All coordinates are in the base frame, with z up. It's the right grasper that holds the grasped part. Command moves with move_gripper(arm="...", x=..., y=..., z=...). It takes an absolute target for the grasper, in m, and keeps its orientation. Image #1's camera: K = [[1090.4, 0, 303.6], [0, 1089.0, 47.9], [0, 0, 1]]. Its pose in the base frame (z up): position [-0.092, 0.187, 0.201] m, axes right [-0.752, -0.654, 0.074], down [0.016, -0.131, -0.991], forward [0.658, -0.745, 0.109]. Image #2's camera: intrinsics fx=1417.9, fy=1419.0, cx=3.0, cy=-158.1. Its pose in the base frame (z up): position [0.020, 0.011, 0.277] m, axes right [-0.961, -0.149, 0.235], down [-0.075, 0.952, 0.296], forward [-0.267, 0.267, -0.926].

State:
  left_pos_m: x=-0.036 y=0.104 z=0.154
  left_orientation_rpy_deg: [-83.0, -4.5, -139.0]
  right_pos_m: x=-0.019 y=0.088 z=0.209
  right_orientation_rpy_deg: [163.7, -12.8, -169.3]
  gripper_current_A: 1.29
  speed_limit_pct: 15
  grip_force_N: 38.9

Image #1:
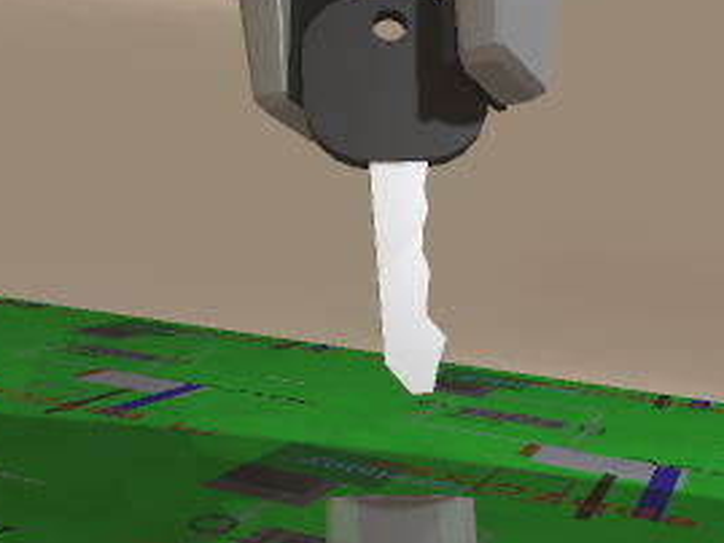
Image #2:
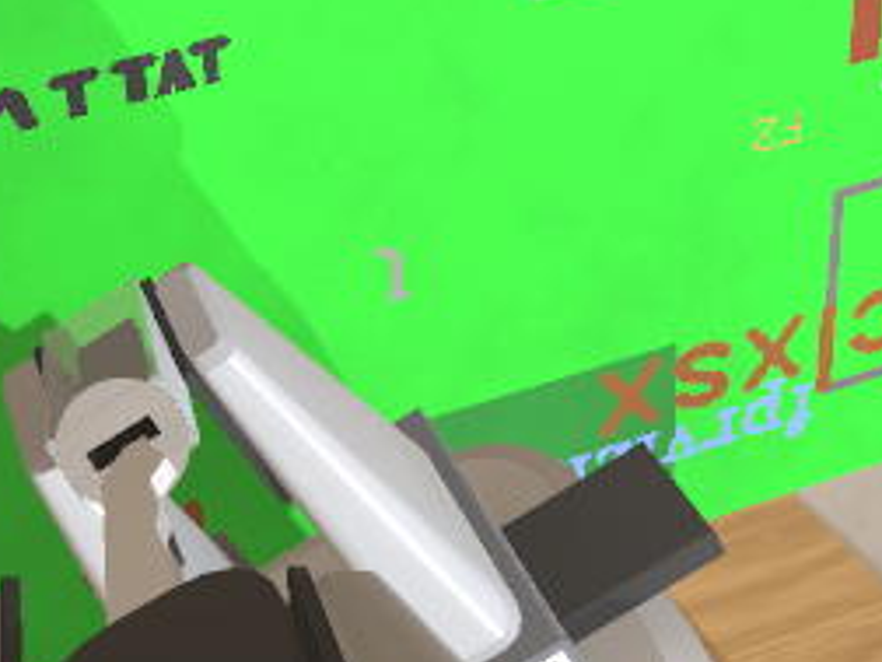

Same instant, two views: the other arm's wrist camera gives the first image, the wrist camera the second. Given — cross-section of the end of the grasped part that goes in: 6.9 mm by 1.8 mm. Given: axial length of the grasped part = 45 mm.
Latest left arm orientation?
[-83.0, -4.5, -139.0]
